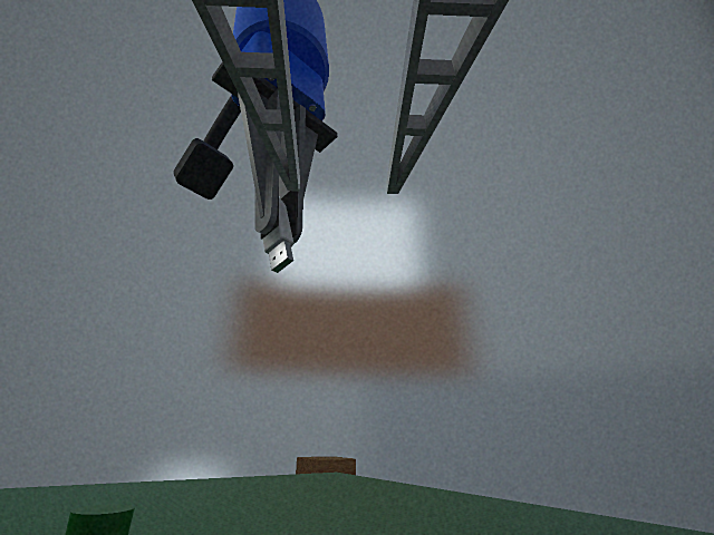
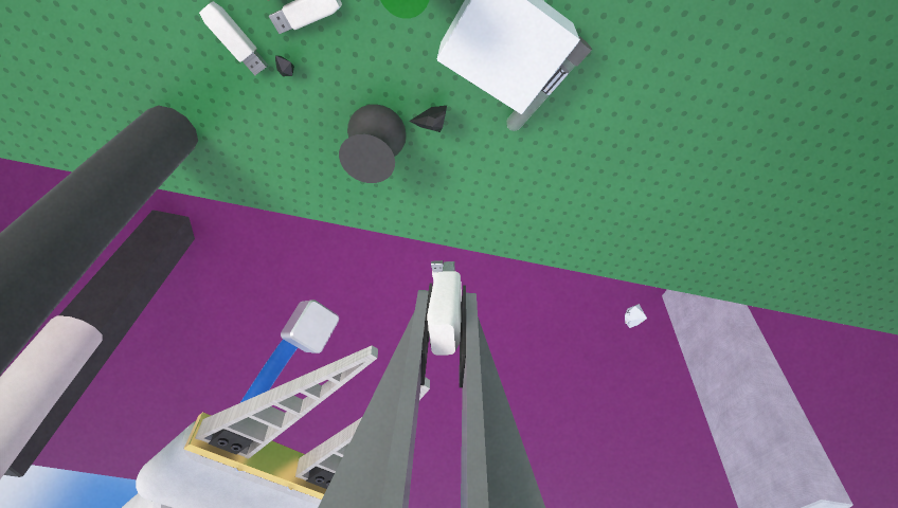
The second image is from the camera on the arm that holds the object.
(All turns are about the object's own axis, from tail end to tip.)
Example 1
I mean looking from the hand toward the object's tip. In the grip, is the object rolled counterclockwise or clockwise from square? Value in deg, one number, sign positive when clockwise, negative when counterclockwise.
-7
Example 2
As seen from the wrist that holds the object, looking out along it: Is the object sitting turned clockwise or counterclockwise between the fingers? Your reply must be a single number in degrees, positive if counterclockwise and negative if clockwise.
7
